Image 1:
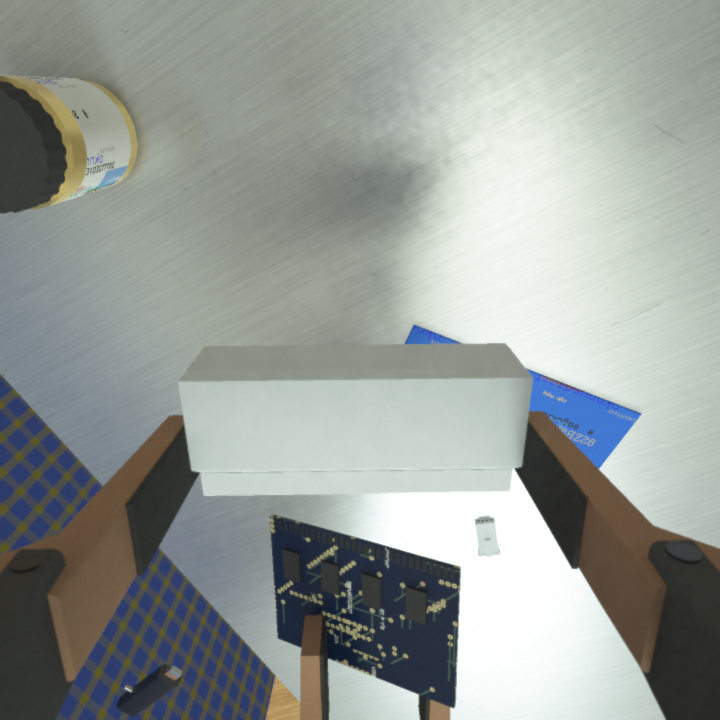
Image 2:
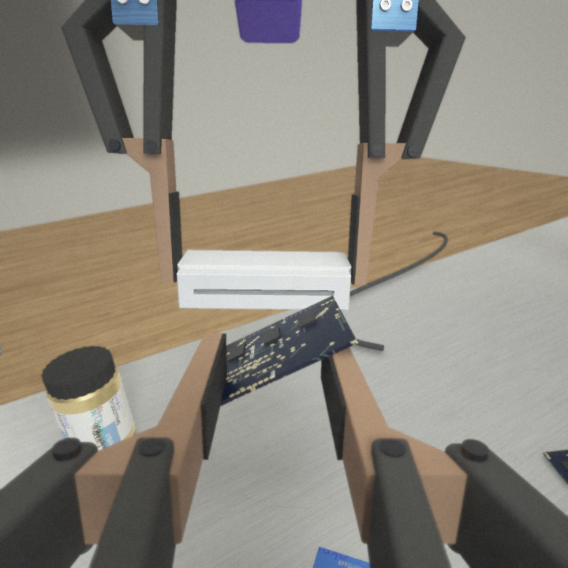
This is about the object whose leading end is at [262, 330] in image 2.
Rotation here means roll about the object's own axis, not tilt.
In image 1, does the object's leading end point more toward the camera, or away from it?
toward
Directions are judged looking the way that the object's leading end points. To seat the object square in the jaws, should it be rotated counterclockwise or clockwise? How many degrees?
clockwise, 26.9°
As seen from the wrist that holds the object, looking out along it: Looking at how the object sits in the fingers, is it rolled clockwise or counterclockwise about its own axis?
counterclockwise
